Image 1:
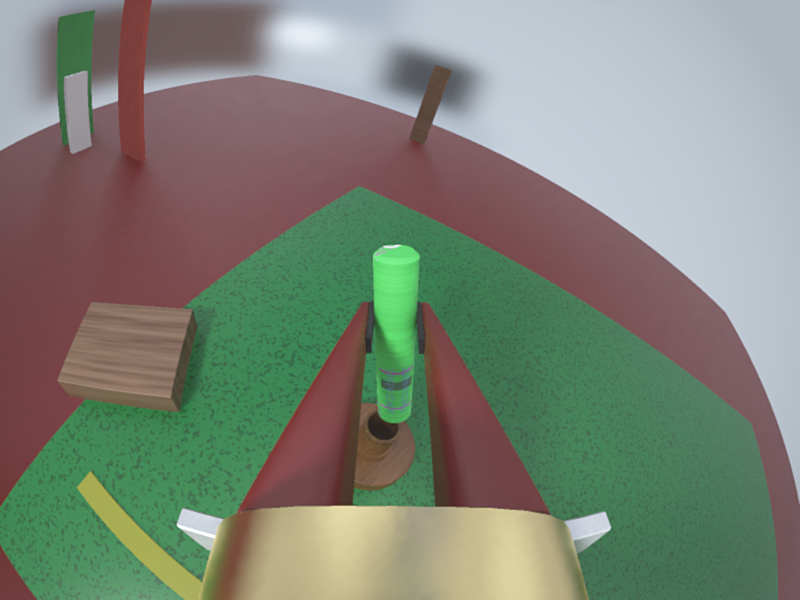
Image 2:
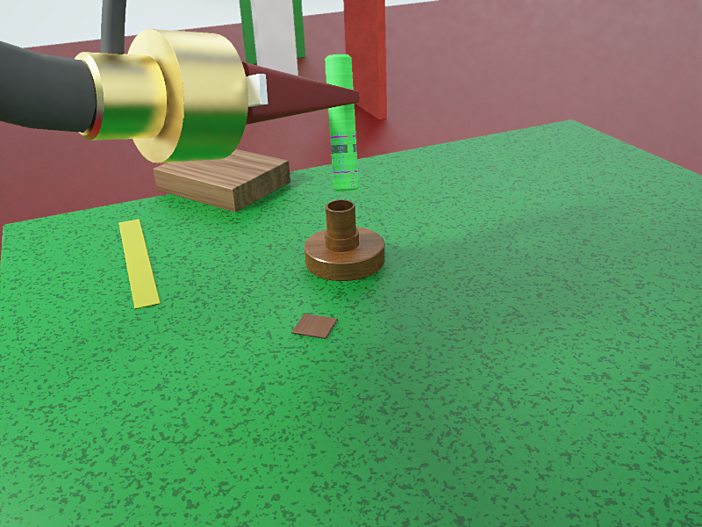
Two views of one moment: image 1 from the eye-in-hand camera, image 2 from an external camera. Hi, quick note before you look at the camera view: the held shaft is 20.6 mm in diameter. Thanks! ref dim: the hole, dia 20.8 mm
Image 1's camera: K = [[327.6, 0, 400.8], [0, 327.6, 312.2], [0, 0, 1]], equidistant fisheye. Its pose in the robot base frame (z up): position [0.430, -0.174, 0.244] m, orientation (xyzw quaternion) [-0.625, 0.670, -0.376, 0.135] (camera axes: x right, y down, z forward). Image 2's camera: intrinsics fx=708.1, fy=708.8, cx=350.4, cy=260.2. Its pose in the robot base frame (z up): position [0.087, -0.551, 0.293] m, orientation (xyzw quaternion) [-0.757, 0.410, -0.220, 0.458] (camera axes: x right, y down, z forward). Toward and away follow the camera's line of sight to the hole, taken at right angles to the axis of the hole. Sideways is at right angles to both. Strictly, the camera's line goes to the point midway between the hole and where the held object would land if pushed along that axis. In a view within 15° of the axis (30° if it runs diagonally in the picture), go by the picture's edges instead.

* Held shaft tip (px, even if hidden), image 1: (394, 412)
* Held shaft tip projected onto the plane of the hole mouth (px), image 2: (347, 205)
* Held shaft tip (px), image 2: (346, 190)
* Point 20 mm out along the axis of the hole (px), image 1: (391, 412)
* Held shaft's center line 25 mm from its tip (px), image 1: (394, 384)

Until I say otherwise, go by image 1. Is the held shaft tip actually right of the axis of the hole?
Yes

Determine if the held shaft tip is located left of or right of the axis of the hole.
Right

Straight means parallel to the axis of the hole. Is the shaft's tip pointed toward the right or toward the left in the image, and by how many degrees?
Toward the right, 20°
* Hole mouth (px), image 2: (340, 205)
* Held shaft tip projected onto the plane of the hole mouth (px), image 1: (389, 420)
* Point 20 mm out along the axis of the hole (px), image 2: (338, 182)
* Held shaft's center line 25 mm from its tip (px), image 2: (344, 159)

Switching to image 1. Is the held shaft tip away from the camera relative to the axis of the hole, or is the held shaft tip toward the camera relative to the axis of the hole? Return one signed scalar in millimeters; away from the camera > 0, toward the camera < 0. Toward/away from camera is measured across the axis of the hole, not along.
5.4

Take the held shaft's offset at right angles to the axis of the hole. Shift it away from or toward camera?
Toward
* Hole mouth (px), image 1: (383, 425)
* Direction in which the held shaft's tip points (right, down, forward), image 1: [-0.02, 0.85, 0.53]

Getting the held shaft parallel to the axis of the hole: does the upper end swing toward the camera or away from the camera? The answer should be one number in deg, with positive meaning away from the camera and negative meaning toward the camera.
-5

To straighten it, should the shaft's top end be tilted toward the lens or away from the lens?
Toward the lens, 5 degrees.
